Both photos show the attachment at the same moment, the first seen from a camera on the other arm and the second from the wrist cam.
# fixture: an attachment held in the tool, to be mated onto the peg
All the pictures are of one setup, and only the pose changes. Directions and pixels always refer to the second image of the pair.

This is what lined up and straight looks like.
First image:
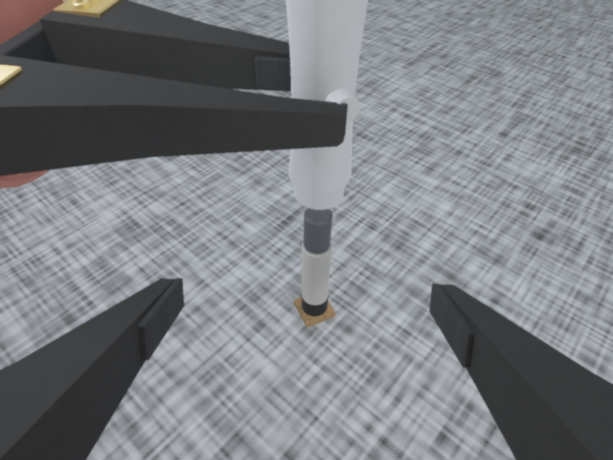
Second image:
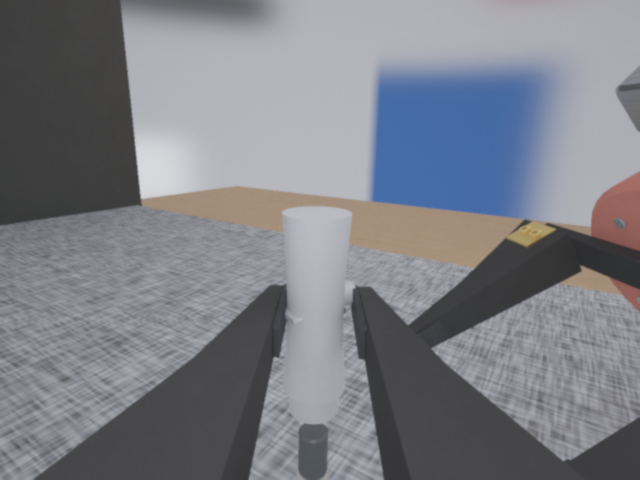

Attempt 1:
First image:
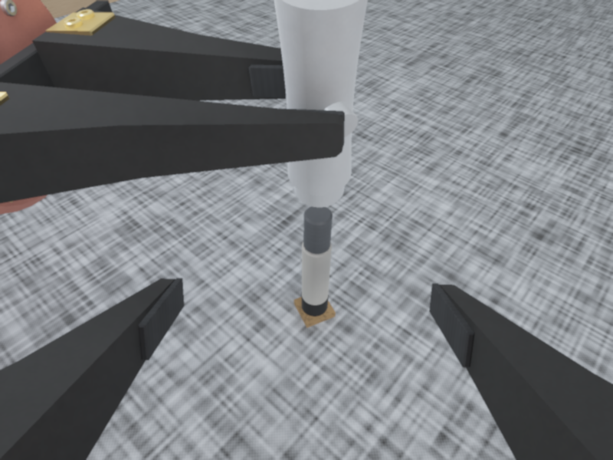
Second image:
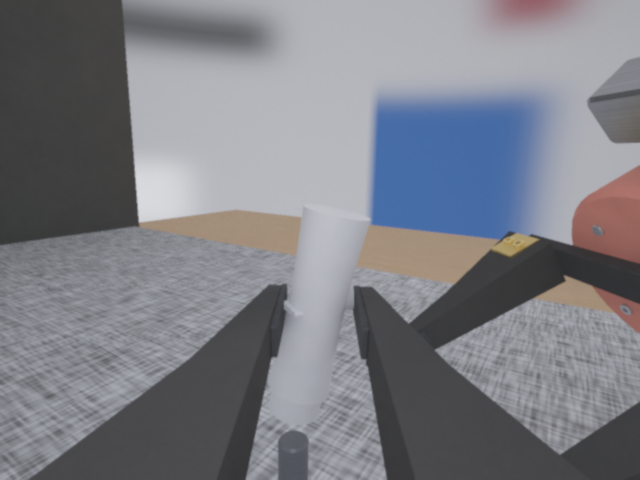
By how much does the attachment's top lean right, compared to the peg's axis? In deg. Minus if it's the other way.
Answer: 11
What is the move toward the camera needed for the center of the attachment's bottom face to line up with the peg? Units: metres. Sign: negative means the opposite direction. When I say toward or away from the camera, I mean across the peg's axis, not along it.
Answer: 0.000

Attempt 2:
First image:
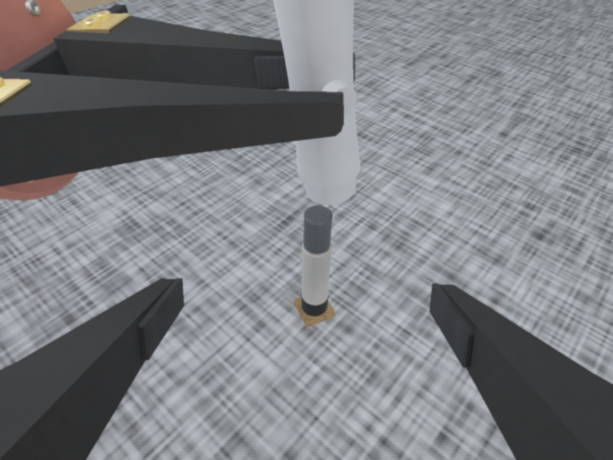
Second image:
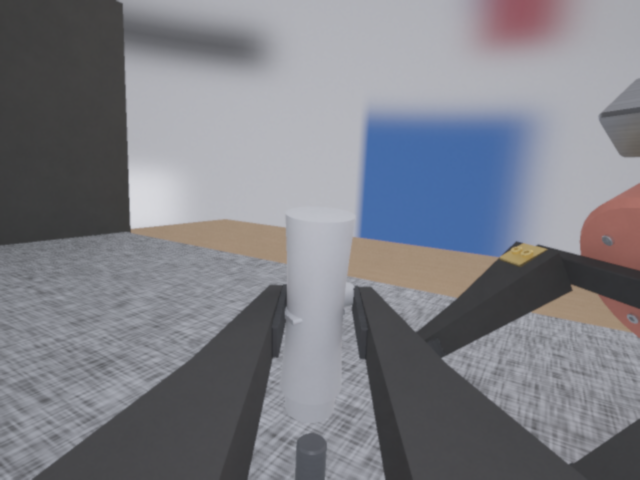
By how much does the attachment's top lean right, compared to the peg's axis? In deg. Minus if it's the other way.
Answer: 0
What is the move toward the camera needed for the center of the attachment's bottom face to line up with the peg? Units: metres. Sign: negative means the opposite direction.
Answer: 0.004

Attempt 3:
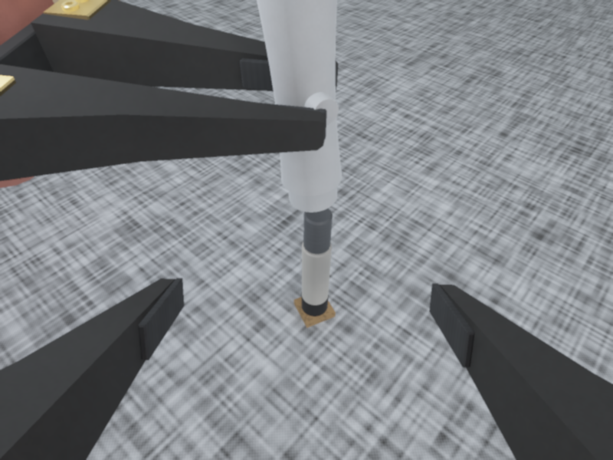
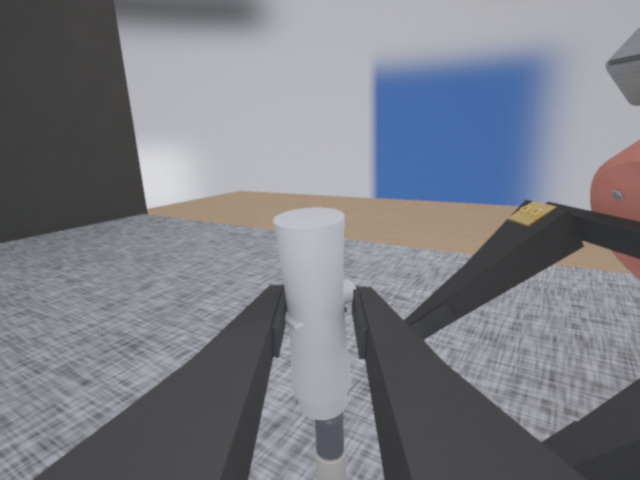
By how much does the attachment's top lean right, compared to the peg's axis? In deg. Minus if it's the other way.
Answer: -1
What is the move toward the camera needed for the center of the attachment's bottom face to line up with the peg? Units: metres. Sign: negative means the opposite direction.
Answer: -0.002

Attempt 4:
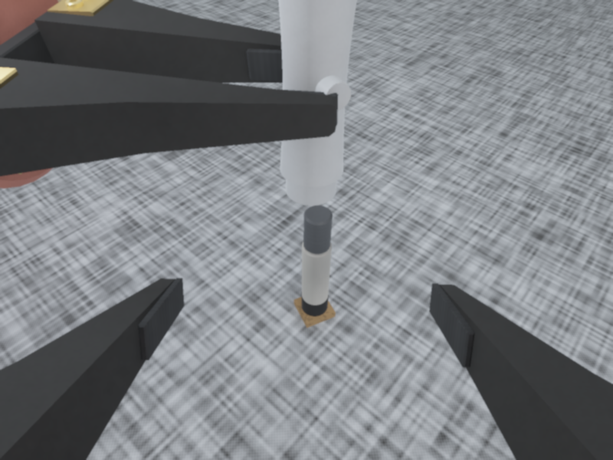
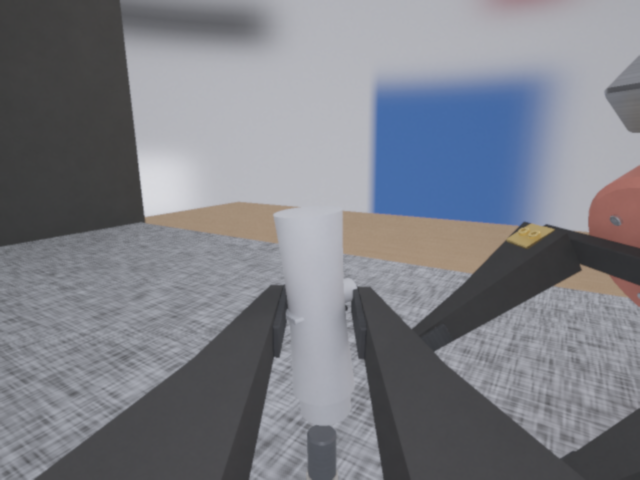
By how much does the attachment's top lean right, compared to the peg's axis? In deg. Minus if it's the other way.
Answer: -4
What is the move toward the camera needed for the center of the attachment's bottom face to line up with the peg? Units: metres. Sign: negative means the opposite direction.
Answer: -0.003

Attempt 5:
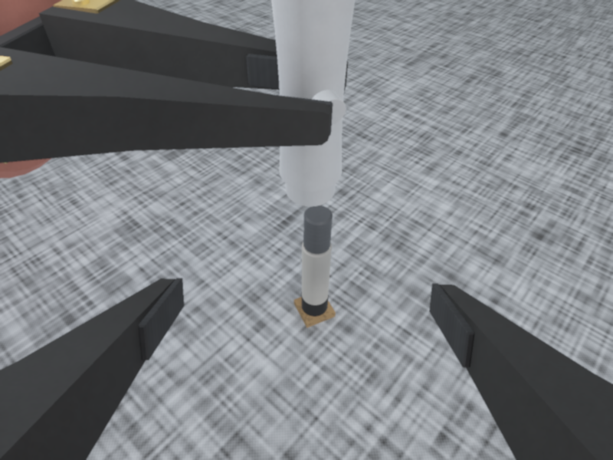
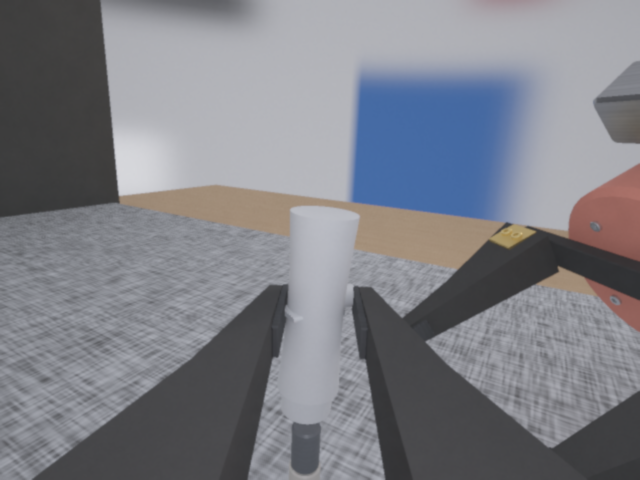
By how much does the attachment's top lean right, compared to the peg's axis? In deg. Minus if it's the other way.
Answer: 3
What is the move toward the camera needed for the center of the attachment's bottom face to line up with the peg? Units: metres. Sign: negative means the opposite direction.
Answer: -0.003
